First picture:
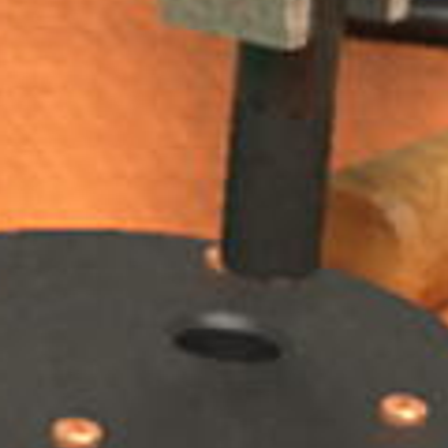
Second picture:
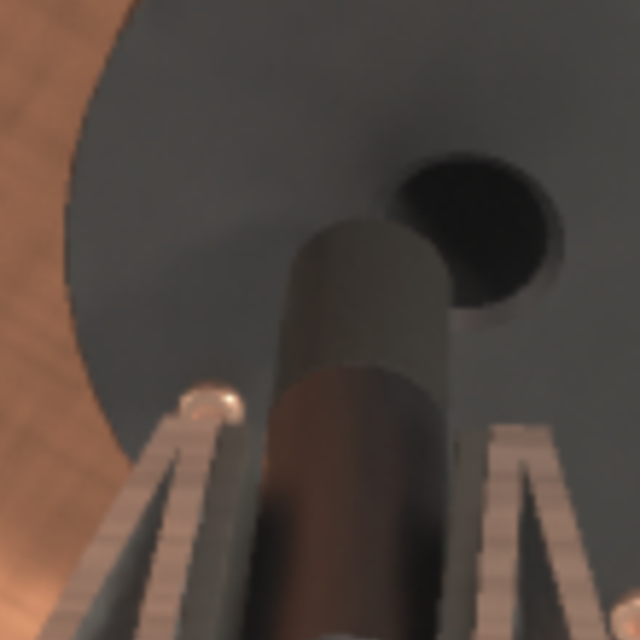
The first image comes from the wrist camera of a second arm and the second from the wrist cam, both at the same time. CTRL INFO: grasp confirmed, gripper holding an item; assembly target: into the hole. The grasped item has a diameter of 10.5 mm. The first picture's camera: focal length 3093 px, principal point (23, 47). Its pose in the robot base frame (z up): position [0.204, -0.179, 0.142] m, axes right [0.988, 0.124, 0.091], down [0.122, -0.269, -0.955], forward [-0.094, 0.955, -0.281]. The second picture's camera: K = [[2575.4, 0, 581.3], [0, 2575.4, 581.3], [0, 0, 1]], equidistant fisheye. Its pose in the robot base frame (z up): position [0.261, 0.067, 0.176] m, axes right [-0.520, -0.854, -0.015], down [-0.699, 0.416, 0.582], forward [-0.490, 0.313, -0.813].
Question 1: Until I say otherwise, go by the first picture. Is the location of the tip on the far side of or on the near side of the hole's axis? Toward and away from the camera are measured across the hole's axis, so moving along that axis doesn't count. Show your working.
The first picture: tip at (269, 265), hole at (228, 337)
The second picture: tip at (368, 288), hole at (463, 243)
Let g be the gap along the axis, d the offset away from the first picture's camera, and s the offset to the right in the first picture
s ≈ 3.2 mm
In the first picture it looks 7.9 mm out along the axis: 0.93 g + 0.36 d = 7.9
In the second picture it looks -5.6 mm across the axis (right is positive): -0.77 d - 0.63 s = -5.6
Solving: g = 6.7 mm, d = 4.7 mm
Final answer: Far side
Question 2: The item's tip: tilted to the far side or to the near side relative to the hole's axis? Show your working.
If it were straight, the item would be seen about 70° from end-on
It's seen about 68° from end-on
Its rear end leans 70 - 68 = 2° to the near side, so its tip points to the far side
Final answer: Far side
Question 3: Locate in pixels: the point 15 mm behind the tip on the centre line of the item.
(281, 127)
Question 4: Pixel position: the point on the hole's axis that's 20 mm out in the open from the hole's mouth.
(250, 152)
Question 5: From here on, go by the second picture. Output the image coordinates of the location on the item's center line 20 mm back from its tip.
(356, 460)
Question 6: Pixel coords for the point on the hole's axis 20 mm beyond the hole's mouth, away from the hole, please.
(444, 403)
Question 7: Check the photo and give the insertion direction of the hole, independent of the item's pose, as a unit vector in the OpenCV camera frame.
[0.02, -0.58, 0.81]
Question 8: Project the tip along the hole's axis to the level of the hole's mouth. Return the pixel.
(377, 239)
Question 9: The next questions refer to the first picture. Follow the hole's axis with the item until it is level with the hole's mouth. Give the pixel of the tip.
(261, 325)
